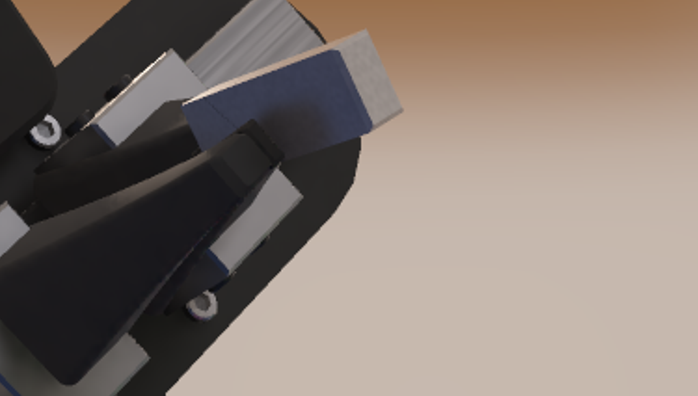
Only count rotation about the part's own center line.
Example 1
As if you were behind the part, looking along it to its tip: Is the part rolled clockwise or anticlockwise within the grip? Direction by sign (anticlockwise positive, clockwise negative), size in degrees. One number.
12

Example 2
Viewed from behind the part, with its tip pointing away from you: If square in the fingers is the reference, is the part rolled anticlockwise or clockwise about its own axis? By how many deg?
Anticlockwise, 12°

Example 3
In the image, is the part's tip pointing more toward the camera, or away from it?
Toward

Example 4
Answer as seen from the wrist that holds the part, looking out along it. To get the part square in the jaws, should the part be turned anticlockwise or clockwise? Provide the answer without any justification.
Clockwise

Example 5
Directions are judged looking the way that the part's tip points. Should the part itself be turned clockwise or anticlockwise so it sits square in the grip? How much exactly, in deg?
Clockwise, 12°
